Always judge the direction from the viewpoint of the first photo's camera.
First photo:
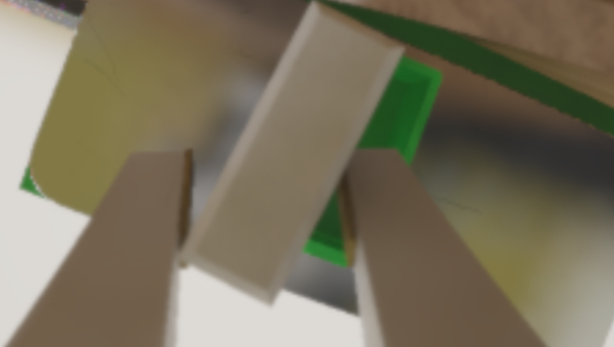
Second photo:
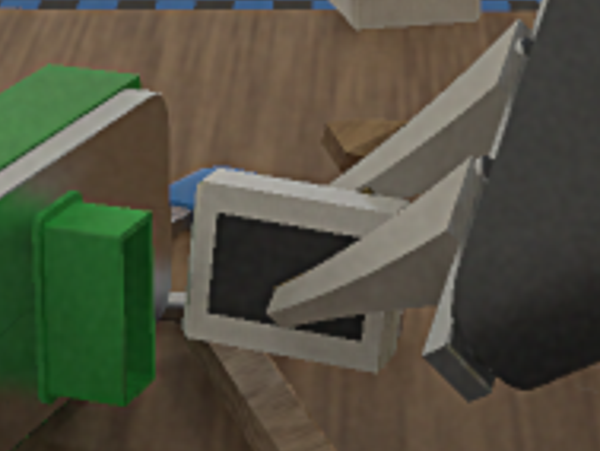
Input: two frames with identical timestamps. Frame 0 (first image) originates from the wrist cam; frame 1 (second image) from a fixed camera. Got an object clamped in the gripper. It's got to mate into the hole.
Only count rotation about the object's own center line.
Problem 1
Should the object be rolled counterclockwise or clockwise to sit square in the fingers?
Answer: counterclockwise
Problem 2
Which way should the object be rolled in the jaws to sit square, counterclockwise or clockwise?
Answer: counterclockwise
